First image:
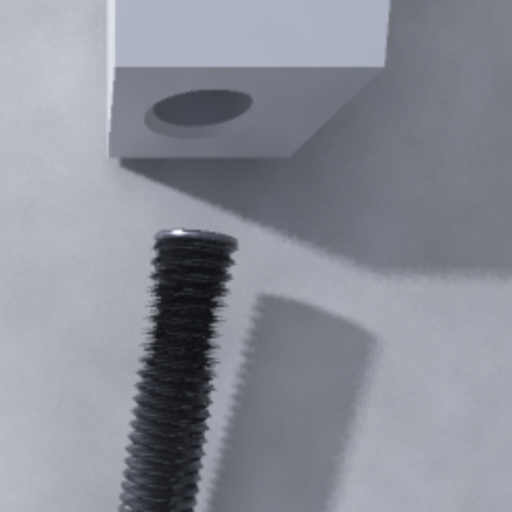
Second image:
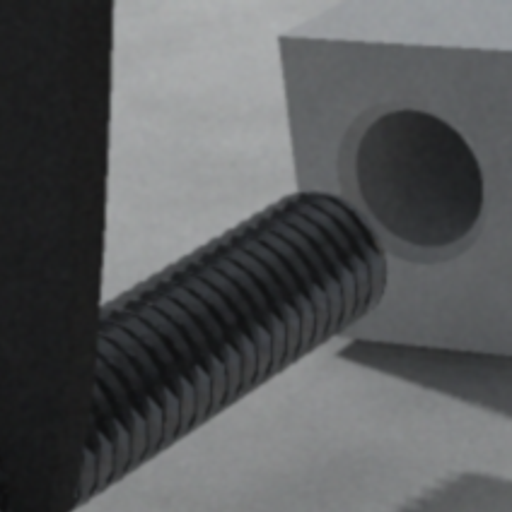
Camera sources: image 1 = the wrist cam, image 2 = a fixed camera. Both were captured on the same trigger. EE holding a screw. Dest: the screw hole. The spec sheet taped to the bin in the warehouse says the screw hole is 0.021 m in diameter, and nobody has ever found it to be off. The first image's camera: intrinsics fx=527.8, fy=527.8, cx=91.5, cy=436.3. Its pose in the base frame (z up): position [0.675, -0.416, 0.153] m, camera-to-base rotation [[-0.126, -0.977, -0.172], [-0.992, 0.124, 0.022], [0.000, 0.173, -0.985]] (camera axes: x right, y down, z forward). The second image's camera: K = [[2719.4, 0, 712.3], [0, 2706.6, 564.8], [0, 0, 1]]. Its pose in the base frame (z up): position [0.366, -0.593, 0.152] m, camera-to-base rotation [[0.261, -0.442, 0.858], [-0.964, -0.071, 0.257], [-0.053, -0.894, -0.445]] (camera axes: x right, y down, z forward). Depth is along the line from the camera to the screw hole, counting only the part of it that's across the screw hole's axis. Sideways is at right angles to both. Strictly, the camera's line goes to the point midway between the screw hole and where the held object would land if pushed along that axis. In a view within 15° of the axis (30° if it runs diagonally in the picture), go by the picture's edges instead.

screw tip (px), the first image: (196, 237)
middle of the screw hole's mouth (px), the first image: (201, 116)
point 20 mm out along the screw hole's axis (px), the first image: (198, 214)
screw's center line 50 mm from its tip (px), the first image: (165, 448)
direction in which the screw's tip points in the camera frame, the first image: [0.11, -0.97, -0.22]
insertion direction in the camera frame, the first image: [0.00, -0.98, -0.17]
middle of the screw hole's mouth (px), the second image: (412, 183)
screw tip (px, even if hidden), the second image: (331, 252)
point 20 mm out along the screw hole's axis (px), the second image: (345, 228)
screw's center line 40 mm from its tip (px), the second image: (149, 367)
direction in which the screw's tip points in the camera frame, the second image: [0.48, -0.46, 0.75]
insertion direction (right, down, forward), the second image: [0.38, -0.43, 0.82]
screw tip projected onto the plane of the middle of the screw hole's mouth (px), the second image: (414, 196)
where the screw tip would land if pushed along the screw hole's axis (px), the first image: (199, 120)
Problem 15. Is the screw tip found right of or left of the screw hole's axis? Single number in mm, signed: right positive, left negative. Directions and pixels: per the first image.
-0.3
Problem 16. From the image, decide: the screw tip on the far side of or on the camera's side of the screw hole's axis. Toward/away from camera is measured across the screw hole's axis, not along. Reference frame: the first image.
far side
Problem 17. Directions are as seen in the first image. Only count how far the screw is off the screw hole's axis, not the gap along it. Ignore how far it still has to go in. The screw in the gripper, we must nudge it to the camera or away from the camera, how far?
To the camera, 2.0 mm.
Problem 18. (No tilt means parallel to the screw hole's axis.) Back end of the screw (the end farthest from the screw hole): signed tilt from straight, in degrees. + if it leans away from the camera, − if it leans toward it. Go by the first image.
2°
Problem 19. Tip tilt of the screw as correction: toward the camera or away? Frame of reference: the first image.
As correction, the tip should be tilted 2° away from the camera.
